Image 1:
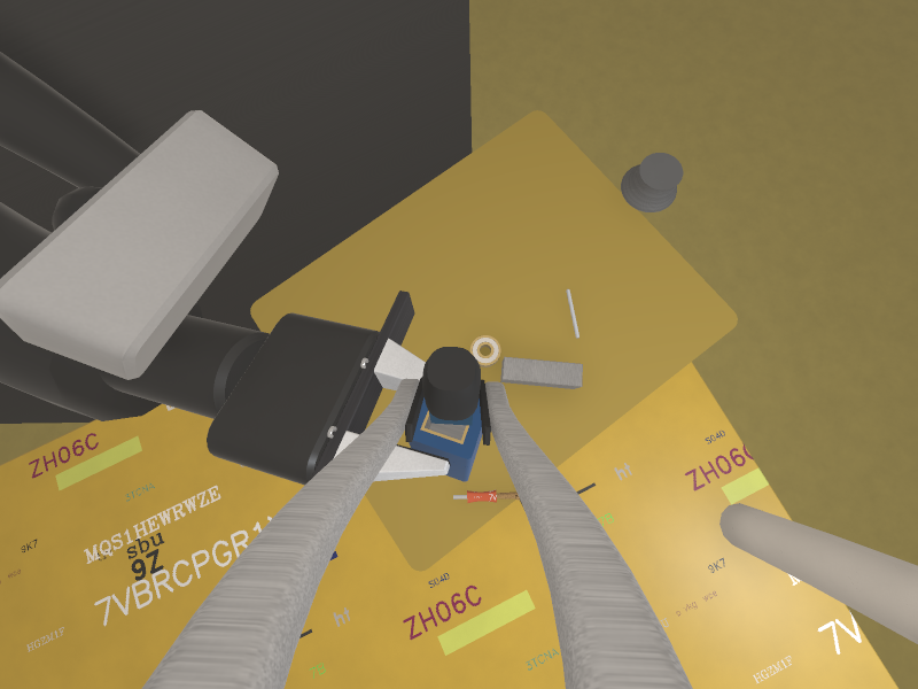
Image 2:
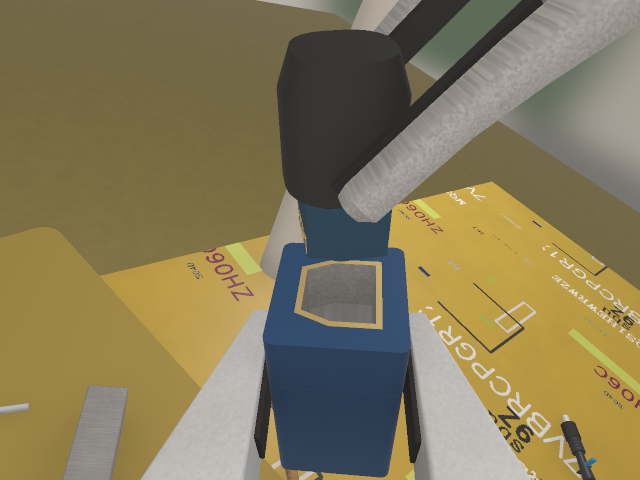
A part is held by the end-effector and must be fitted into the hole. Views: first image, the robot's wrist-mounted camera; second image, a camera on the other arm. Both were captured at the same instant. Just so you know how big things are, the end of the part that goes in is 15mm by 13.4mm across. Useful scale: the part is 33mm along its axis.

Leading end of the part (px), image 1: (452, 407)
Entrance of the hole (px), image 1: (448, 418)
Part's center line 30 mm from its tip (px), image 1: (451, 372)
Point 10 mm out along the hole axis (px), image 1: (448, 409)
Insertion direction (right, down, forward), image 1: [-0.01, 0.51, 0.86]
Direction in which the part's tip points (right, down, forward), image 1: [0.00, 0.50, 0.86]
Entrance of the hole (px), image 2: (339, 290)
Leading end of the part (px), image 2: (339, 234)
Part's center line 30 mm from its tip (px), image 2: (343, 68)
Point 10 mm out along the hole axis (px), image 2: (340, 252)
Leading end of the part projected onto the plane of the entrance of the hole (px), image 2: (338, 284)
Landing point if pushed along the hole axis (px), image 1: (452, 418)
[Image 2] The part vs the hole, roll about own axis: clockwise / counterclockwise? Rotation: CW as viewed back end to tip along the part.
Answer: Counterclockwise
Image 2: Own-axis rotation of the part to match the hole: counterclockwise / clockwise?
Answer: Clockwise
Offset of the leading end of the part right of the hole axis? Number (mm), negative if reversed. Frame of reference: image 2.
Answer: 0
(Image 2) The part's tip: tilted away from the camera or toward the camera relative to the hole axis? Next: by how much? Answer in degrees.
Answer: 0°
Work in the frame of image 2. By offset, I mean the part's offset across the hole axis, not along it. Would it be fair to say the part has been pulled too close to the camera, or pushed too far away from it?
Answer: pushed
